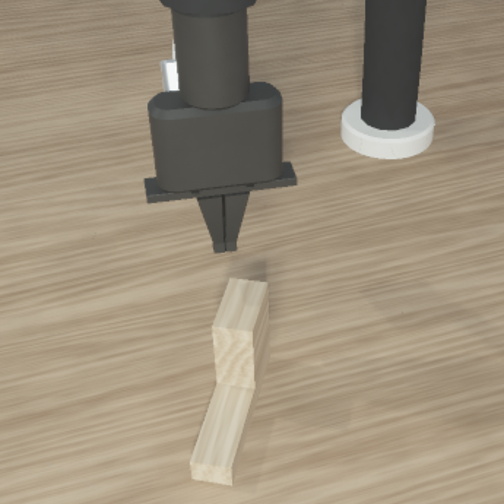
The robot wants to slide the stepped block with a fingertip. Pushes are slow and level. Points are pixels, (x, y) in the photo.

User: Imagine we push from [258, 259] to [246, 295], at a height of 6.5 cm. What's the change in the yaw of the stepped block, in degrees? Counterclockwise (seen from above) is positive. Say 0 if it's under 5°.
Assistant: 0
